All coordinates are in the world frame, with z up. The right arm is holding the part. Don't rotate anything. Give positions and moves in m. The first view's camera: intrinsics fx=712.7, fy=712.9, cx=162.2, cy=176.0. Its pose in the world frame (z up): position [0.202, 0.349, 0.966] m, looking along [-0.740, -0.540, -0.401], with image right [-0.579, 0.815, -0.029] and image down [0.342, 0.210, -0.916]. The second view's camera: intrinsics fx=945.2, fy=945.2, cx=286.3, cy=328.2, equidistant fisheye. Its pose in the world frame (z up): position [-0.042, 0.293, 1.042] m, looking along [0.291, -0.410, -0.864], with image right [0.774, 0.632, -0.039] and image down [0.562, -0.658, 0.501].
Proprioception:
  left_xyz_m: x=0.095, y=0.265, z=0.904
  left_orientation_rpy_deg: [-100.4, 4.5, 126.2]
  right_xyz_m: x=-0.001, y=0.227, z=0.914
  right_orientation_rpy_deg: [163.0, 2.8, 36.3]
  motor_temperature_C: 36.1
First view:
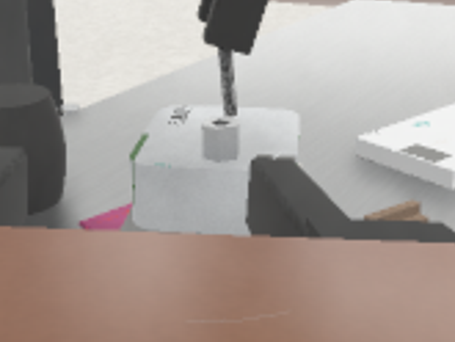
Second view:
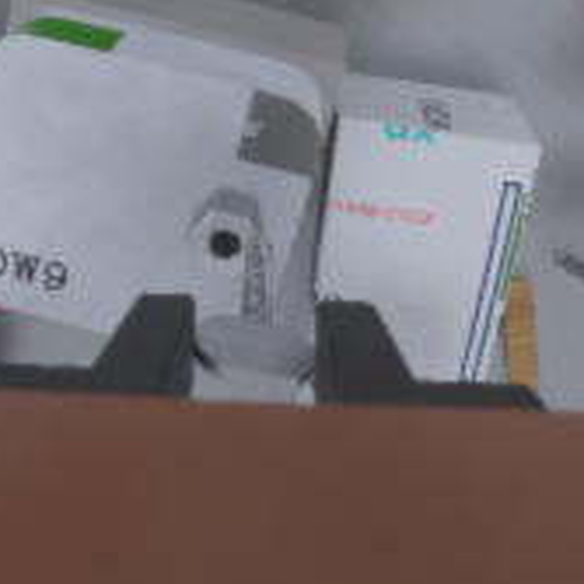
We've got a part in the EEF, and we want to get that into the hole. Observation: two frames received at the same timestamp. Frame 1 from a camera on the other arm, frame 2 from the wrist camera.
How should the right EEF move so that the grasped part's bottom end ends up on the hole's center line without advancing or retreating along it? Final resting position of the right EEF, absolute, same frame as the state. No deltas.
x=-0.005, y=0.221, z=0.914
